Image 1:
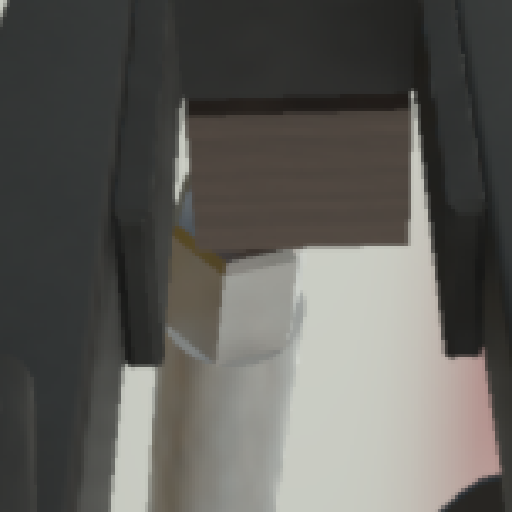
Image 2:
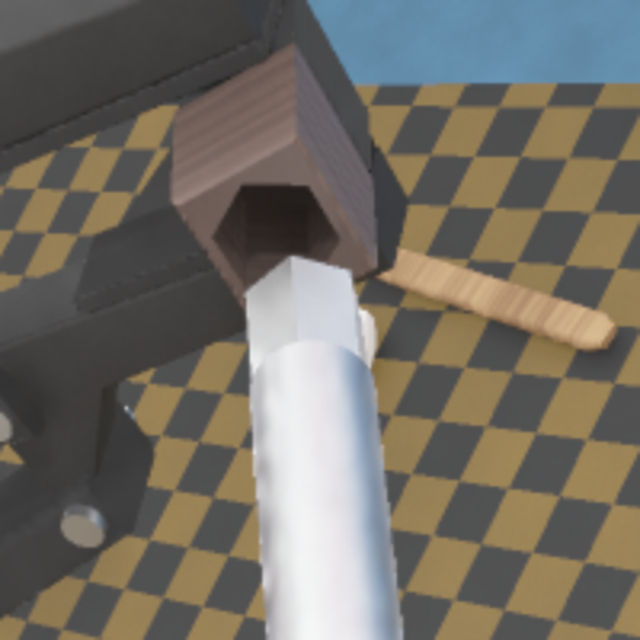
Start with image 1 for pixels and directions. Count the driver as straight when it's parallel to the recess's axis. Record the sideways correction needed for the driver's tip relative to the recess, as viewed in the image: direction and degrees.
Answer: Left, 6°

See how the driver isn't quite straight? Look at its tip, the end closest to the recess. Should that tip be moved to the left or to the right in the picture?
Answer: Left

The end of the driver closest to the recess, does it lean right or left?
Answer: It leans right.

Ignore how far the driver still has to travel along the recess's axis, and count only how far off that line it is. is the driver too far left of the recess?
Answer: yes
